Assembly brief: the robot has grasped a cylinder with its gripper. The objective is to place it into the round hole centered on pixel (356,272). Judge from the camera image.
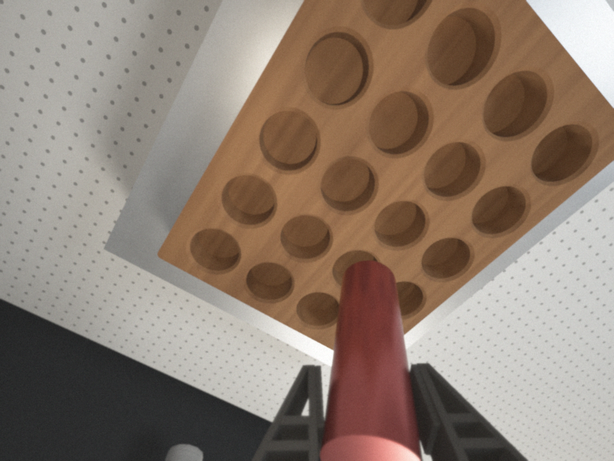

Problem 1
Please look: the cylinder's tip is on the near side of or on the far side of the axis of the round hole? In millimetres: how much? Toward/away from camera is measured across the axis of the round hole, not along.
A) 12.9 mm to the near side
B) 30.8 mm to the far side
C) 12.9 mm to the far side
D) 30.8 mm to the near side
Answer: A
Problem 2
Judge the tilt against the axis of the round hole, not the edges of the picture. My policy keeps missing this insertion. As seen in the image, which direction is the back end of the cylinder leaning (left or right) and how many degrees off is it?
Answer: Left, 10 degrees
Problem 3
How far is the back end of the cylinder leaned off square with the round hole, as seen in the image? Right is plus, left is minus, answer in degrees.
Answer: -10°
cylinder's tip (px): (368, 282)
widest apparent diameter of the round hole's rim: 47 px
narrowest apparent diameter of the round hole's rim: 39 px
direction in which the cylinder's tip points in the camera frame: [0.18, -0.45, 0.88]
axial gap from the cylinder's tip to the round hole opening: 28.8 mm
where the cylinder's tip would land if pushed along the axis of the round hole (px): (358, 252)
